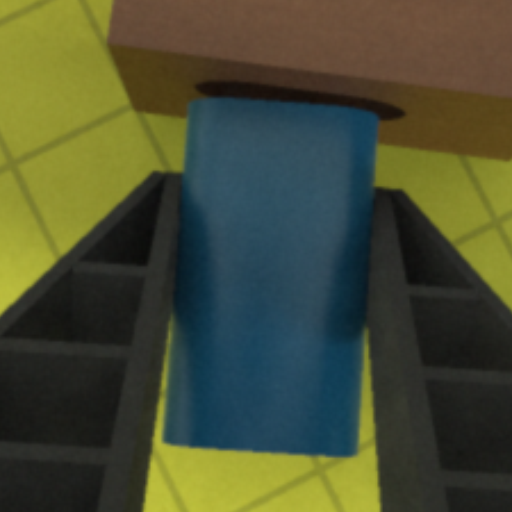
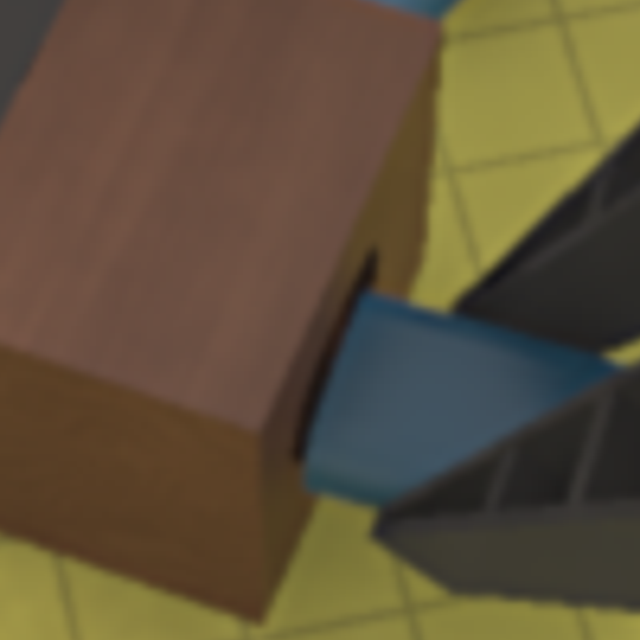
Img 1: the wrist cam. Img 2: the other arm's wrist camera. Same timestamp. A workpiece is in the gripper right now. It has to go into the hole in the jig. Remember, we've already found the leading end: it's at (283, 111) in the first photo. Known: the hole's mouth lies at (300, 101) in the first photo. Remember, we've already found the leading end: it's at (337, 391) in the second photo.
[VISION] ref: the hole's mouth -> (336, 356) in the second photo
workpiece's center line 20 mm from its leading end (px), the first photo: (269, 312)
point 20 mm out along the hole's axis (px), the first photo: (274, 304)
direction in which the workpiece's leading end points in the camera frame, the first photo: [0.07, -0.99, 0.13]
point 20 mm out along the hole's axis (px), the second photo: (553, 430)
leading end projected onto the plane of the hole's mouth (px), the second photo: (329, 388)
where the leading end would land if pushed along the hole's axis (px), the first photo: (284, 105)

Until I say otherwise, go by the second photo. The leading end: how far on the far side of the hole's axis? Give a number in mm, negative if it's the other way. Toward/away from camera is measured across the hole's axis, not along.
1.7

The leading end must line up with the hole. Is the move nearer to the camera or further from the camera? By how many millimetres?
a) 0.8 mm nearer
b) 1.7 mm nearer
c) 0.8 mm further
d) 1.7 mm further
b

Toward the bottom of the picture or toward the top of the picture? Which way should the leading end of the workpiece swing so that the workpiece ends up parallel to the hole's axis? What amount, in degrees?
3 deg up

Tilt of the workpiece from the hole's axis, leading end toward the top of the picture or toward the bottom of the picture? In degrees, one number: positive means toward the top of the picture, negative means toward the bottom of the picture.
-3

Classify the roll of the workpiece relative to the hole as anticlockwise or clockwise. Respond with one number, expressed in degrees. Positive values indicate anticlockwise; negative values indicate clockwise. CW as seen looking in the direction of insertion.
0

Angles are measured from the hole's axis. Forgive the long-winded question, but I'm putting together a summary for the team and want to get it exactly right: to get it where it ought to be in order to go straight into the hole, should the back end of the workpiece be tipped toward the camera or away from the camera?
Toward

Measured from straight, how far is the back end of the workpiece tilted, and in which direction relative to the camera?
2°, away from the camera
